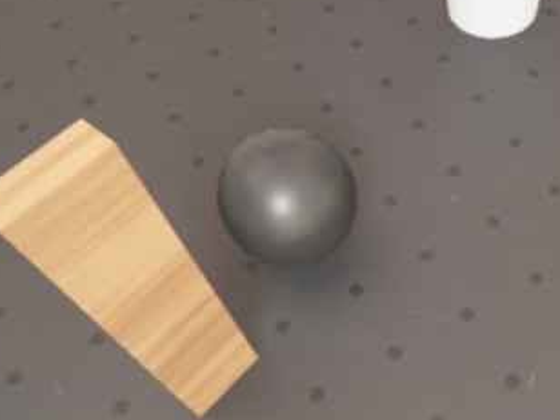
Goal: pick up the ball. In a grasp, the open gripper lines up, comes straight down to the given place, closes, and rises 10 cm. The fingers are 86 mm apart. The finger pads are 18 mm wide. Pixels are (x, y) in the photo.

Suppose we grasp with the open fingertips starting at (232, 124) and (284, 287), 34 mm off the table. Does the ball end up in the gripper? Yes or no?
Yes
